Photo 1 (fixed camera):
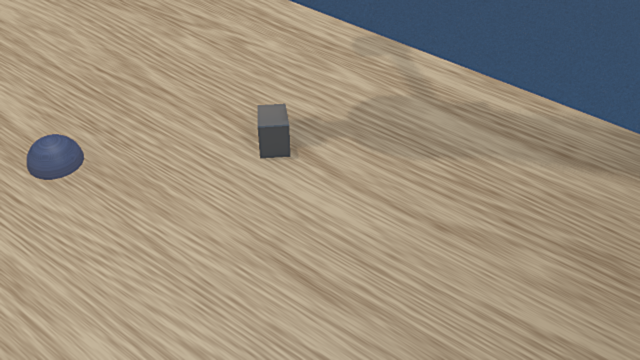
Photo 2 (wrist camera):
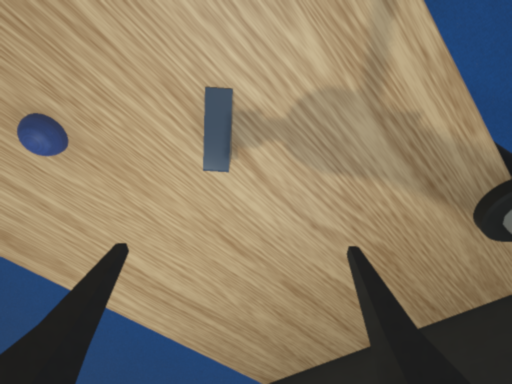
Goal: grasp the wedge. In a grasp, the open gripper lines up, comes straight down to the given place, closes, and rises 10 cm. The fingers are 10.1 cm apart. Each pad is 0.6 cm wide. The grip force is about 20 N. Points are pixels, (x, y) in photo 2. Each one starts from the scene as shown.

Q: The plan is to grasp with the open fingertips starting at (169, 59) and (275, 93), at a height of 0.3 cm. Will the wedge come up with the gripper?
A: No

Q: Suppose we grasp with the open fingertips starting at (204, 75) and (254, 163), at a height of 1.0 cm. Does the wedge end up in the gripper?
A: No

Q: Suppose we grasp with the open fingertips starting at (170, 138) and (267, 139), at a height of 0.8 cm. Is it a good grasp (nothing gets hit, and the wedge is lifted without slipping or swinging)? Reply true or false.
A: true

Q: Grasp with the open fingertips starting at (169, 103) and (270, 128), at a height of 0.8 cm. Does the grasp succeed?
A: Yes

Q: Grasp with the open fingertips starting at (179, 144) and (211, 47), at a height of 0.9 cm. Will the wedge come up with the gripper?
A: No

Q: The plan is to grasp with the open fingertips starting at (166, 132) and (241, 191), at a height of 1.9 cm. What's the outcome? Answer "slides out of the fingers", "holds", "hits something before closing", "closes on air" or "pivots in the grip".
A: slides out of the fingers

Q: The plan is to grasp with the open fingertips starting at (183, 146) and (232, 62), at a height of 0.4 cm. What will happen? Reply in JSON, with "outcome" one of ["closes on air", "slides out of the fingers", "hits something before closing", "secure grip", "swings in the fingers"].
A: {"outcome": "slides out of the fingers"}

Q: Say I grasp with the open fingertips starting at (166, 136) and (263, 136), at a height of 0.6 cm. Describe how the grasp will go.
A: It's held firmly, and lifts cleanly.

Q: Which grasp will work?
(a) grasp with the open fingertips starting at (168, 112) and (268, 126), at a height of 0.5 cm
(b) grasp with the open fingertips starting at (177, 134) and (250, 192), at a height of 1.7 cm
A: (a)

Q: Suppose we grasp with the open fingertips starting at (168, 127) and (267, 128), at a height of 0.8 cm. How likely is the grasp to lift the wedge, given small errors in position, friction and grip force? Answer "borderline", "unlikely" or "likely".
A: likely
